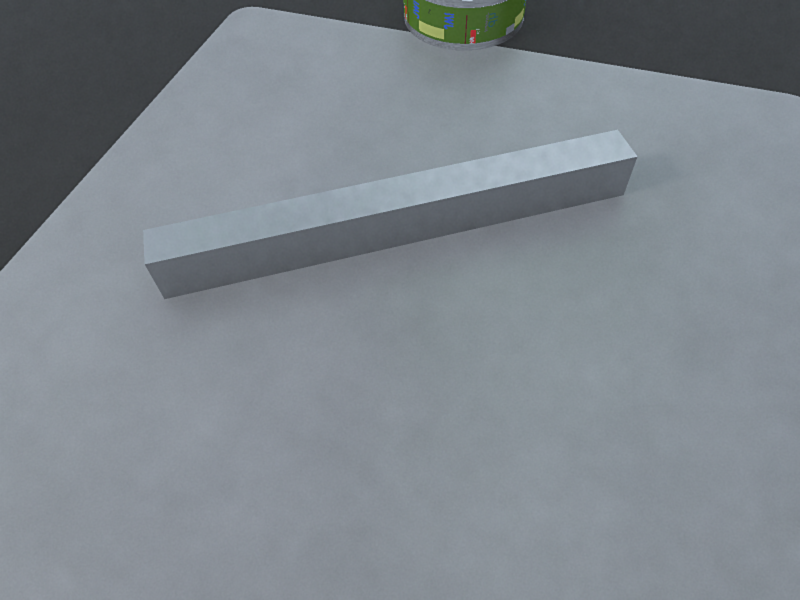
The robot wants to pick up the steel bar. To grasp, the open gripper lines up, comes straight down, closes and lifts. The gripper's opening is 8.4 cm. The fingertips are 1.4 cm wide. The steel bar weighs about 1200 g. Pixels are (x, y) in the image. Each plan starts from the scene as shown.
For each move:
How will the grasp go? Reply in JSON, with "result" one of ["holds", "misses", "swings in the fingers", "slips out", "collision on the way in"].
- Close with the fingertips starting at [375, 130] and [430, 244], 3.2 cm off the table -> {"result": "misses"}
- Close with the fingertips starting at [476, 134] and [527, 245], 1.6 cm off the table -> {"result": "swings in the fingers"}
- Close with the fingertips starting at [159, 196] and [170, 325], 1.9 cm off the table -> {"result": "swings in the fingers"}
